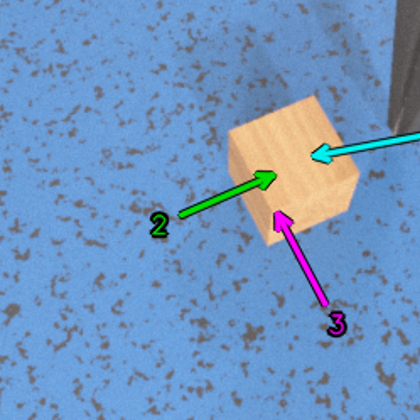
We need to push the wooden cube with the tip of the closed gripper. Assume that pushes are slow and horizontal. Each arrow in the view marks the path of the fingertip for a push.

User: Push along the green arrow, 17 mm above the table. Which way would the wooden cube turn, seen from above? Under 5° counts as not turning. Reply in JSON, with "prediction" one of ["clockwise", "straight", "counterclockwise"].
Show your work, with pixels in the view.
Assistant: The push goes from (181, 215) to (272, 175).
In the view, it goes mostly right.
The center of mass is at (290, 172).
The push's line passes through the center of mass.
Pushing right, through the center of mass, slides it with almost no turn.
Answer: {"prediction": "straight"}
